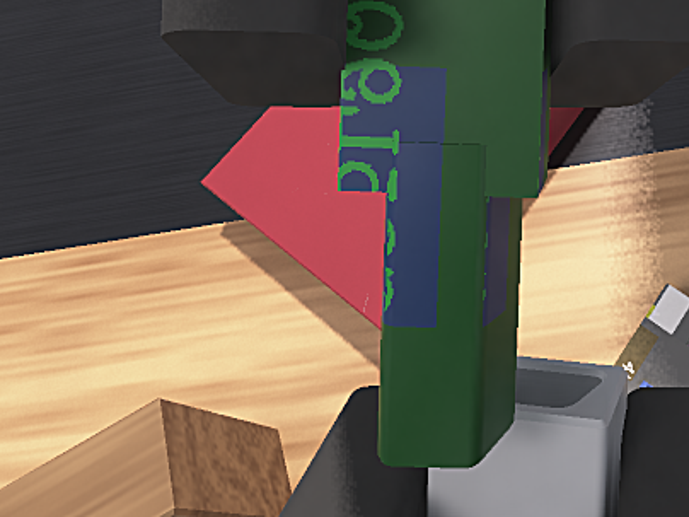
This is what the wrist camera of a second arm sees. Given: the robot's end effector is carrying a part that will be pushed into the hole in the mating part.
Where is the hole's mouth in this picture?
(535, 382)

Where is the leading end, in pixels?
(438, 442)

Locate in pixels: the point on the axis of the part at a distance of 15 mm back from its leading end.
(447, 200)

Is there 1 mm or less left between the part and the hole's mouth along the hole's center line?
yes

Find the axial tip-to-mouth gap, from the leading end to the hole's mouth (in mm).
0

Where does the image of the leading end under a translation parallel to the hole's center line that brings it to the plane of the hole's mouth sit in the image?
(438, 446)

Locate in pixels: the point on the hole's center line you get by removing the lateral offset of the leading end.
(535, 379)

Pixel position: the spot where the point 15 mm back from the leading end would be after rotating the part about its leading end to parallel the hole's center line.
(449, 198)

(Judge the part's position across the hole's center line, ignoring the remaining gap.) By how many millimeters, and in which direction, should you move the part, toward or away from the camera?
8 mm away from the camera

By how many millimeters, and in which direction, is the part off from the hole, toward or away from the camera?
8 mm toward the camera

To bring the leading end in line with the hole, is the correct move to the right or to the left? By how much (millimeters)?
6 mm right

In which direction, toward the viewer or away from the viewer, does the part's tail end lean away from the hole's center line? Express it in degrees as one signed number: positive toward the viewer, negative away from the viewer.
2

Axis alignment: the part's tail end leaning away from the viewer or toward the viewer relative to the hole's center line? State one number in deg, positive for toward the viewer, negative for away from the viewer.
2

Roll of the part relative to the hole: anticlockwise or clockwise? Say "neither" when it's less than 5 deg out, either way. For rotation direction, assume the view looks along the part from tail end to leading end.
anticlockwise

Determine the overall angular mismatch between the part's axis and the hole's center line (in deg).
2
